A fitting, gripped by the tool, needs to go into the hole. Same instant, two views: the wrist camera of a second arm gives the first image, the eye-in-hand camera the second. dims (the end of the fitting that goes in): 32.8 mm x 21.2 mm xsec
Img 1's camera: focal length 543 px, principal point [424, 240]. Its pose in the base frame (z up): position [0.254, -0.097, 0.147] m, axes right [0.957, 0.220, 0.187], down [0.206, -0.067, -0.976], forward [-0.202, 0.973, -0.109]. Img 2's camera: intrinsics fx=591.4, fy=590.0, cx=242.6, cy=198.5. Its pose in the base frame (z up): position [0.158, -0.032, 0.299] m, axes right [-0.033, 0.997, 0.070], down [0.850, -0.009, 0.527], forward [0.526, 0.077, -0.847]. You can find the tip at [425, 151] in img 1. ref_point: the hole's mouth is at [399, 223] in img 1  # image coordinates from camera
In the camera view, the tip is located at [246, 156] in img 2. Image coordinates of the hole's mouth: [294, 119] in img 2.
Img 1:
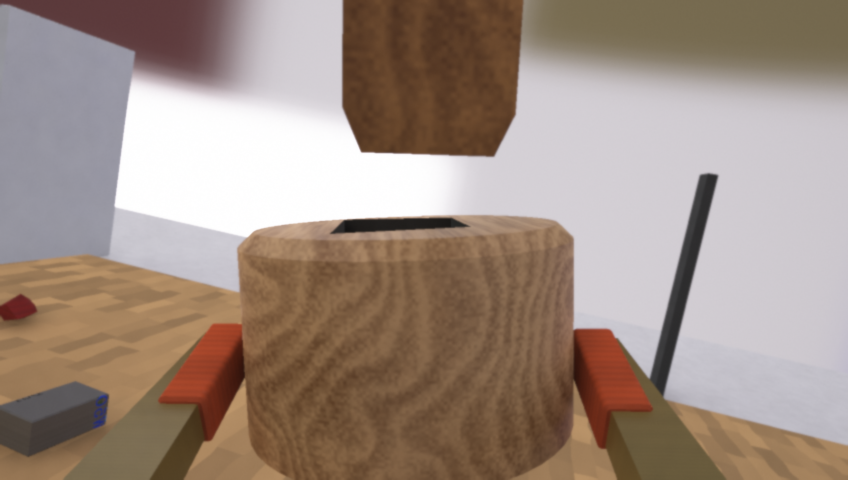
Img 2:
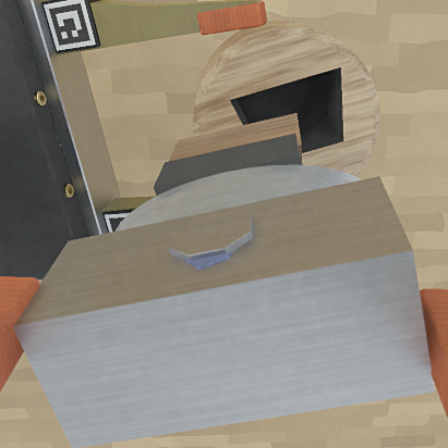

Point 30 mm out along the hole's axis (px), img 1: [394, 51]
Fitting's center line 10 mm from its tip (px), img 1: [427, 81]
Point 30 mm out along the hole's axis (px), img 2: [308, 144]
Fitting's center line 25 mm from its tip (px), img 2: [243, 191]
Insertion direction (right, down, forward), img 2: [-0.03, -0.34, 0.94]
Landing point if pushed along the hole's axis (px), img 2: [245, 145]
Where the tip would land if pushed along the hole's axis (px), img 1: [427, 230]

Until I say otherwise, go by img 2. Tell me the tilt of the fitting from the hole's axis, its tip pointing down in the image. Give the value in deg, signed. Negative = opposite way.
-5

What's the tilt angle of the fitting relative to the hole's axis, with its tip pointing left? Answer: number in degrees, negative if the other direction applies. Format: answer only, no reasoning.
-4

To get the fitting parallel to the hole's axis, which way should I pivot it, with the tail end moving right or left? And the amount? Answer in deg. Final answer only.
4° right

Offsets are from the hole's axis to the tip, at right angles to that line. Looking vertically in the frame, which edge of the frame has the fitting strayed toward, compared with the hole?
The bottom edge

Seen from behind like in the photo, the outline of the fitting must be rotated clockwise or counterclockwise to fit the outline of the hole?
counterclockwise

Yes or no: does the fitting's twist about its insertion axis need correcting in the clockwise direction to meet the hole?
No
